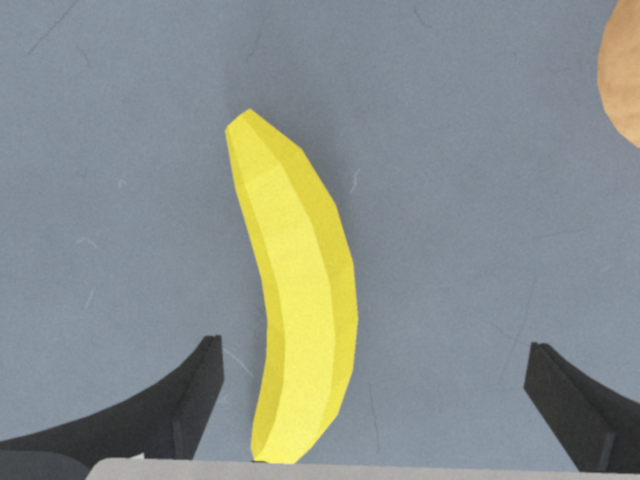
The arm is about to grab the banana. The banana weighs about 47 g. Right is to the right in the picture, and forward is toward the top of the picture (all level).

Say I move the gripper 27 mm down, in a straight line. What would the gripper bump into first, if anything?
Nothing

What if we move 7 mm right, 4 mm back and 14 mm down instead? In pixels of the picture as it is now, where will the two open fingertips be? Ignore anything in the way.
(264, 342) and (531, 348)

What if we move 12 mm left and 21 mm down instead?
(198, 315) and (449, 321)
